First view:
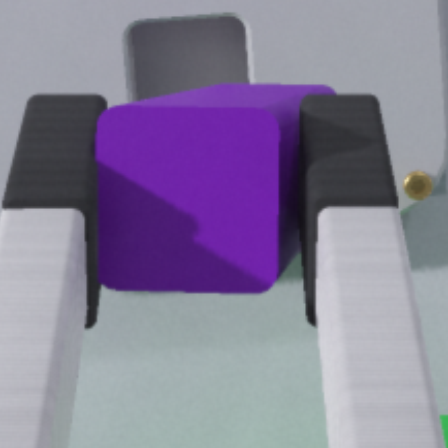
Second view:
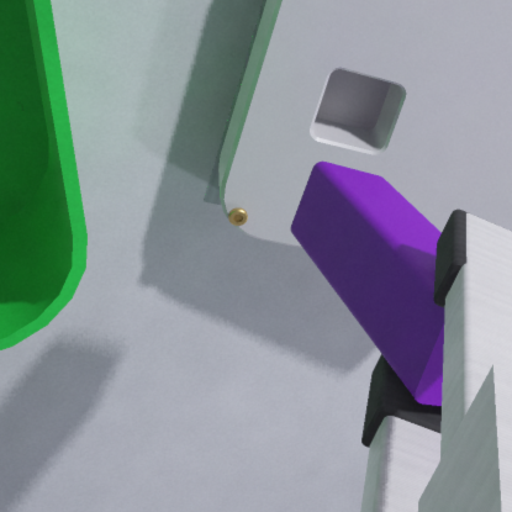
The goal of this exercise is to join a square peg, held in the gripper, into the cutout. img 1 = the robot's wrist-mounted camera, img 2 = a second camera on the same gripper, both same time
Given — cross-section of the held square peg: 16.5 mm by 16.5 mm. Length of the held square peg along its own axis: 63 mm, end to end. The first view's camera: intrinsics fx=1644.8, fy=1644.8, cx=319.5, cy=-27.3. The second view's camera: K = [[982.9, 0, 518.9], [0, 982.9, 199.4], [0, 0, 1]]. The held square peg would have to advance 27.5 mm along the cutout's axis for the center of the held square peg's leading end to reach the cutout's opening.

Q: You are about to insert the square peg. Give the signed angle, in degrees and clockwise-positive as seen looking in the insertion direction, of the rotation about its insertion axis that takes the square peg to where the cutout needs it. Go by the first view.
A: -5°

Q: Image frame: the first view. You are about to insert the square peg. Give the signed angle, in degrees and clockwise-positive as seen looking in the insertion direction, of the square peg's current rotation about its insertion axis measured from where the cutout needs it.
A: +5°

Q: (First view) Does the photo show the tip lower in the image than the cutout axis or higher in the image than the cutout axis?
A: lower

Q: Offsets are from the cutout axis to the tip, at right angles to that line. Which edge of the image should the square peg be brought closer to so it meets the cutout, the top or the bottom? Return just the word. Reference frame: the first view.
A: top

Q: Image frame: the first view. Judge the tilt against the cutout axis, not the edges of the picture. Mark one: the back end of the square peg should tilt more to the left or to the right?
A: right

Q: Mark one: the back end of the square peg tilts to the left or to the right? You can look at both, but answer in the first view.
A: left

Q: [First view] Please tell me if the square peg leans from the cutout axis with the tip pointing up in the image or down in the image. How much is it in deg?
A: down, 9°
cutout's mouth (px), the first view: (190, 79)
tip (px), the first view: (273, 148)
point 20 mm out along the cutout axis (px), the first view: (188, 107)
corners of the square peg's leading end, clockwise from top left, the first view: (210, 82), (338, 85), (336, 215), (208, 212)
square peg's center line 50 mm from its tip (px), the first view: (210, 185)
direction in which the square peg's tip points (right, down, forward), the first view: [0.09, 0.04, 0.99]
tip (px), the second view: (339, 205)
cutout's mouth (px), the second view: (358, 112)
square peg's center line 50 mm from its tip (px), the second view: (440, 319)
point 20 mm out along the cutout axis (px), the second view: (371, 150)
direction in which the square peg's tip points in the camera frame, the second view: [-0.48, -0.36, 0.80]
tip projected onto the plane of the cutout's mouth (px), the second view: (324, 148)
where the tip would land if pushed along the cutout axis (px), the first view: (265, 104)

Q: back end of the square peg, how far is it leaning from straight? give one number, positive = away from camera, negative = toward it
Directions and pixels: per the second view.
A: -2°

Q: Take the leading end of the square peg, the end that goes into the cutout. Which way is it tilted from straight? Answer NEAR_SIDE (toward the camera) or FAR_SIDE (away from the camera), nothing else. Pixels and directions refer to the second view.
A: FAR_SIDE
